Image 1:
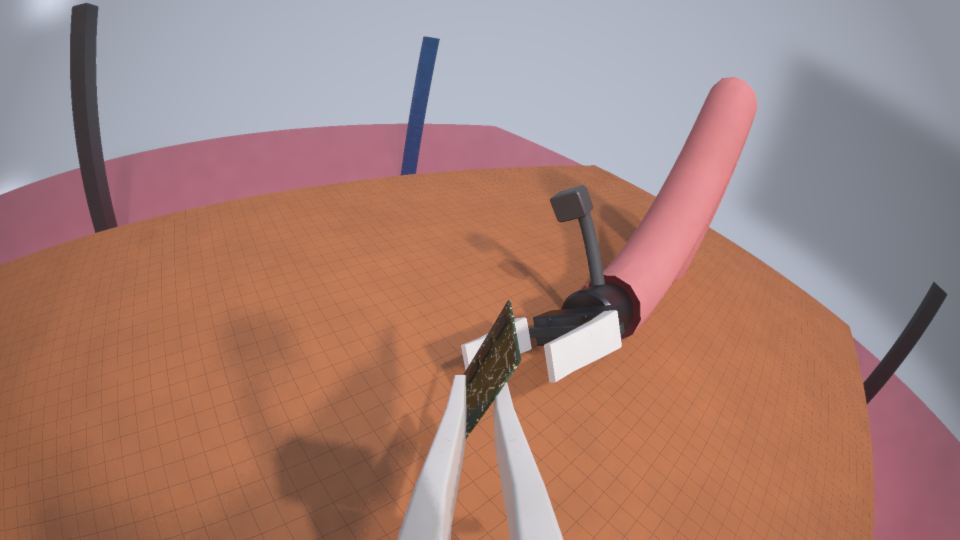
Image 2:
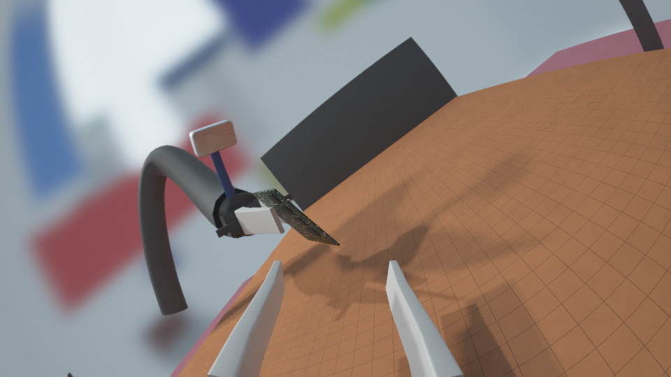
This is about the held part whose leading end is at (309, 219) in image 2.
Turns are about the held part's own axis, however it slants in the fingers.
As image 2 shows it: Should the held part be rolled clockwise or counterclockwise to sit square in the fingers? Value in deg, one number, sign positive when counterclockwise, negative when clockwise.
-27
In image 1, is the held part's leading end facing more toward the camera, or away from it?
Away
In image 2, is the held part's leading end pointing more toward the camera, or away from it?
Toward
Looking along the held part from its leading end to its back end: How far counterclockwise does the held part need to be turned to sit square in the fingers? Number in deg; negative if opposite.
-27
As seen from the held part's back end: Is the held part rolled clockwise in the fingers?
Yes
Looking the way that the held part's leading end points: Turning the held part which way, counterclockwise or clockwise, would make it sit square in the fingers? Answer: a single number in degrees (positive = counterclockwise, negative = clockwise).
27
